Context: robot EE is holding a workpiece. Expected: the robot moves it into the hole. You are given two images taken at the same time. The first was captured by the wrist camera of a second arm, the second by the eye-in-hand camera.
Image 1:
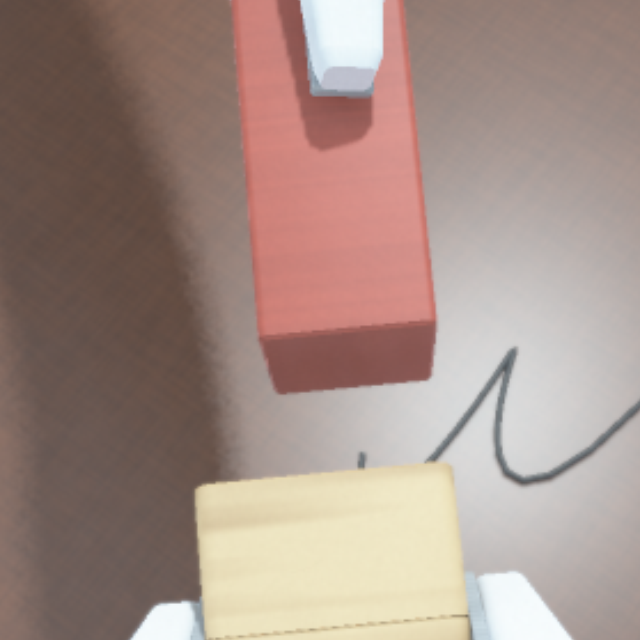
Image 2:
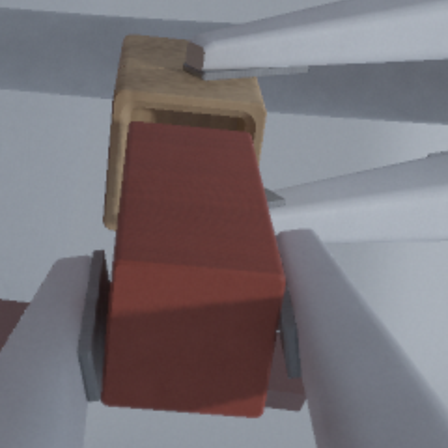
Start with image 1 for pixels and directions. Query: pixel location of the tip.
(350, 361)

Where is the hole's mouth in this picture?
(329, 501)

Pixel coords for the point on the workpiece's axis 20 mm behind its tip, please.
(337, 221)

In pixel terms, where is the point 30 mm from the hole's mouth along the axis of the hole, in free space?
(309, 285)

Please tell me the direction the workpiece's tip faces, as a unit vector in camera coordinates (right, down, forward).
[0.09, 0.98, -0.16]

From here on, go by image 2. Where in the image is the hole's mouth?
(182, 169)

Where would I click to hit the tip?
(184, 183)

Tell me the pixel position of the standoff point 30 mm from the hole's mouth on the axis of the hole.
(185, 230)

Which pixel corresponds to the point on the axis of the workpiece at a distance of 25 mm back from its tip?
(186, 240)

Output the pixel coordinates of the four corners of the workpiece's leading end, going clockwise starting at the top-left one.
(131, 122), (249, 133), (234, 240), (121, 230)

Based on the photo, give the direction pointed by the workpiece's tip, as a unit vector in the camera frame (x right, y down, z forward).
[-0.02, -0.41, 0.91]

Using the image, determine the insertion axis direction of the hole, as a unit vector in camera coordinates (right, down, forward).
[-0.02, -0.41, 0.91]

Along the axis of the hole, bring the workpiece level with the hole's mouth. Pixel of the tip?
(182, 148)

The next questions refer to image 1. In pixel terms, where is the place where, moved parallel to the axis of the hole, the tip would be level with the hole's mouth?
(364, 499)

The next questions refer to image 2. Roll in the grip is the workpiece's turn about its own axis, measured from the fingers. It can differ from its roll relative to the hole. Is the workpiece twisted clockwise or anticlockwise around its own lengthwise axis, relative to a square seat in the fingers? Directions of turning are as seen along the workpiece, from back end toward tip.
clockwise

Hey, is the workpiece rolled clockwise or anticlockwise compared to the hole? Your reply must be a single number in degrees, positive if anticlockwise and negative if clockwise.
0

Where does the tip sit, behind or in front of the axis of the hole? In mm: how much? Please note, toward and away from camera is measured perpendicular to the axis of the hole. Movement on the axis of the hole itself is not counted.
in front, 5 mm

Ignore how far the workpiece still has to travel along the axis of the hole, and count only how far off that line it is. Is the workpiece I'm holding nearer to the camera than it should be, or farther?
It's nearer than it should be.
